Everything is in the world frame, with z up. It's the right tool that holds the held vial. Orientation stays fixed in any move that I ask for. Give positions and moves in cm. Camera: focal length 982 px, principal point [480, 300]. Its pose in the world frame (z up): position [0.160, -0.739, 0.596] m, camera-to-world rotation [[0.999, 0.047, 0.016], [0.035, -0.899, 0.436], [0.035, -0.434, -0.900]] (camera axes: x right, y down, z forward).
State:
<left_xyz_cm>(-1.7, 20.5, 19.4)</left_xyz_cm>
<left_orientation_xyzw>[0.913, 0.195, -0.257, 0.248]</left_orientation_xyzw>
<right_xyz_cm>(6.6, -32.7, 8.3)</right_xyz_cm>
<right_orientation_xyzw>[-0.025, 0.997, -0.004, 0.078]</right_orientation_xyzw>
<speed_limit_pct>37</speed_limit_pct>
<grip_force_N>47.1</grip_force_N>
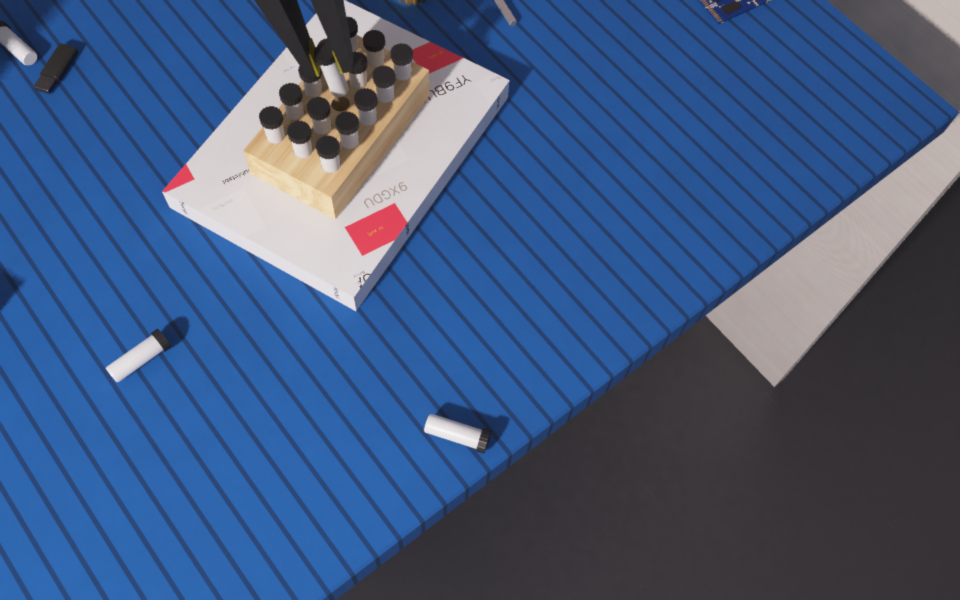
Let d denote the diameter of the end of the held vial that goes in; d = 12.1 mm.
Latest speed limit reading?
37%
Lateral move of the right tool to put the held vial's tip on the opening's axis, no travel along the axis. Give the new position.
(6.6, -33.1, 8.3)
